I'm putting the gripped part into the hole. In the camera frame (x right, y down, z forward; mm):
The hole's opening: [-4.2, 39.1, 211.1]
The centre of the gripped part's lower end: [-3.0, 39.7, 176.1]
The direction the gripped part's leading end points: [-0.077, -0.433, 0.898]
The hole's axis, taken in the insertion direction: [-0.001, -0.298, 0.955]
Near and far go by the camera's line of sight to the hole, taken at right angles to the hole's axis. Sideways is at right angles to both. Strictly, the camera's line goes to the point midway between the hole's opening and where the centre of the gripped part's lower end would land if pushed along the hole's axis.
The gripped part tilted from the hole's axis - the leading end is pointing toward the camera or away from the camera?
toward
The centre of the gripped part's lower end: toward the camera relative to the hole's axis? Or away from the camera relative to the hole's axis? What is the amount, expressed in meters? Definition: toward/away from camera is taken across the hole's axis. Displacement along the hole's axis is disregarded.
0.010 m toward
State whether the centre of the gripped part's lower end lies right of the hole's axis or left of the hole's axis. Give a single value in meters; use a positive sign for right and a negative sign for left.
0.001
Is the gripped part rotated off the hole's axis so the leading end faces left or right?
left
